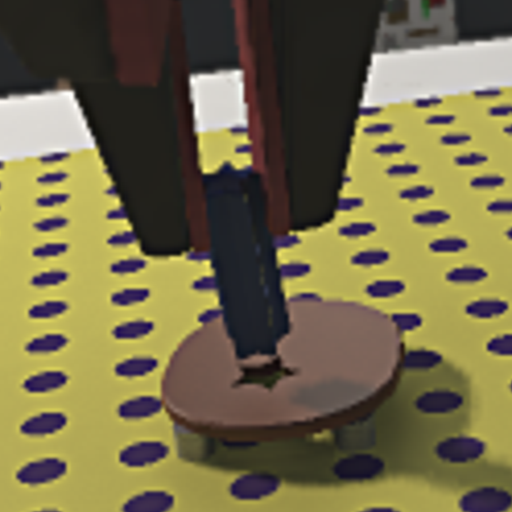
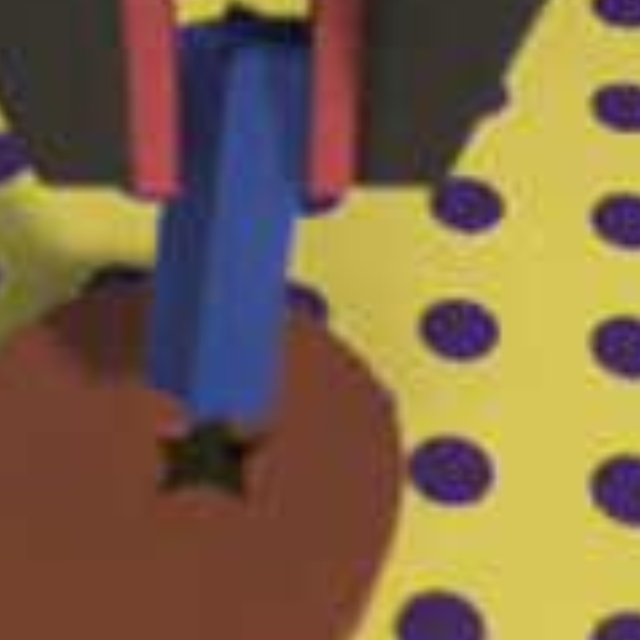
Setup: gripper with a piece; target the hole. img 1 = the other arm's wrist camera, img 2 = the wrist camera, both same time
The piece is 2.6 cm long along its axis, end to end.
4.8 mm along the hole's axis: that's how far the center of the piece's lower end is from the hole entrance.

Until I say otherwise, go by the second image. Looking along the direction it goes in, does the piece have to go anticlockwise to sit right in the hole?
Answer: No

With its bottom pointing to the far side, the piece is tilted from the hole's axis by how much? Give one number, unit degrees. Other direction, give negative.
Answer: -15

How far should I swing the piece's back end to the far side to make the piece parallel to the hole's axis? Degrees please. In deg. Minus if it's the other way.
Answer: -15

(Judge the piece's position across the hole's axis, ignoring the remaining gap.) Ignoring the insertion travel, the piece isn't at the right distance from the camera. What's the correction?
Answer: Bring it closer to the camera.

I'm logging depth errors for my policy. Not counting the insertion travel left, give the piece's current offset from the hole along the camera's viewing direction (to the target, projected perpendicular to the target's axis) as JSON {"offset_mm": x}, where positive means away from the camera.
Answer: {"offset_mm": 0.9}

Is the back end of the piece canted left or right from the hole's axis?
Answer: right

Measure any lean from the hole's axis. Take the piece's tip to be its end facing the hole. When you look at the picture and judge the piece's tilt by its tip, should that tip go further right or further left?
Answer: The tip should go further right.

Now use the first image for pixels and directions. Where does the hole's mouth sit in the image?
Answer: (264, 373)

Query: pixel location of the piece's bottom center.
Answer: (259, 343)

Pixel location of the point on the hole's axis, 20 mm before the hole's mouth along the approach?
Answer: (243, 227)

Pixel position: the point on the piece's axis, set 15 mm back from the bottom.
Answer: (239, 250)

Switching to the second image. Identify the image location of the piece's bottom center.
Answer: (209, 394)

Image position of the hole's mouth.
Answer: (205, 447)

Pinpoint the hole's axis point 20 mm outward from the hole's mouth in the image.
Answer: (203, 248)

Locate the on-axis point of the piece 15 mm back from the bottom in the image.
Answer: (234, 194)

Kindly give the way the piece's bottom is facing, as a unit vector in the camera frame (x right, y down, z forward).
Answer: [-0.11, 0.78, 0.62]

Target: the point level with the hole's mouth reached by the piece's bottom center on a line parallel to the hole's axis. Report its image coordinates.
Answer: (210, 436)

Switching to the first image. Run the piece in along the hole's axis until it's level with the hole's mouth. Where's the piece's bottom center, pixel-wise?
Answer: (264, 377)
